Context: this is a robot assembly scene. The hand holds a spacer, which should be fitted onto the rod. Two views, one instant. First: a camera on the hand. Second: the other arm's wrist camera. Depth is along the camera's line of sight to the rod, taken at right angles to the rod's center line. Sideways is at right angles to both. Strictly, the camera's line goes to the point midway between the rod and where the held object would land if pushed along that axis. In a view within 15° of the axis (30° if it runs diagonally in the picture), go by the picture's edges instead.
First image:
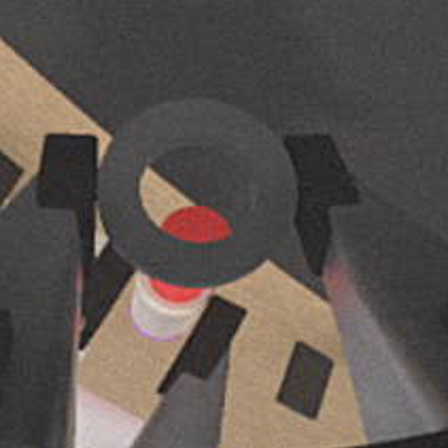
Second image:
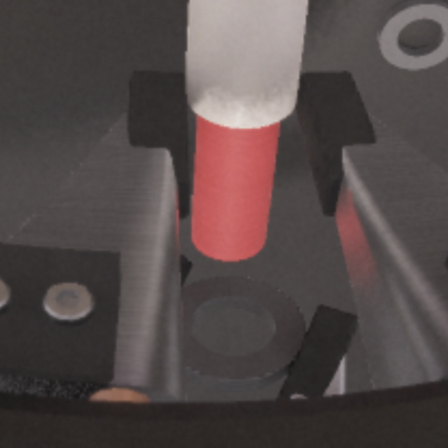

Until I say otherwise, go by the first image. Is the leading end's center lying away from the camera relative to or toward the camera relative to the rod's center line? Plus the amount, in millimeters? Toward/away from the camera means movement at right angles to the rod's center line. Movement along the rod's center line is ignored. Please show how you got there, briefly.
The first image: leading end at (195, 196), rod at (194, 239)
The second image: leading end at (233, 325), rod at (228, 235)
Let g be the gap along the axis, d the offset away from the first image's camera, and s the offset to the right in the first image
s ≈ -2.9 mm
In the first image it looks 6.8 mm out along the axis: 0.28 g + 0.96 d + 0.03 s = 6.8
In the second image it looks 21.3 mm out along the axis: 0.71 g - 0.7 d = 21.3
Solving: g = 28.8 mm, d = -1.2 mm
Final answer: toward, 1.2 mm

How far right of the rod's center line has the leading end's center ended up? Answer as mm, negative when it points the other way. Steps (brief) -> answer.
Leading end at (195, 196), rod at (194, 239)
Gap along the axis ≈ 28.6 mm
Pushed straight on, it lands at (179, 240)
Its miss has a component of 14.3 px left
Scale that way ≈ 5.02 px/mm
Offset = 14.3 / 5.02 = 2.8 mm
Final answer: -2.8

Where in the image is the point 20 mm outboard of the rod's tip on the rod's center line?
(207, 210)

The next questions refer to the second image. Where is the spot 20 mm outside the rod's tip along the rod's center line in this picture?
(222, 296)

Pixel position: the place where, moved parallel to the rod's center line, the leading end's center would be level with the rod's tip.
(242, 240)
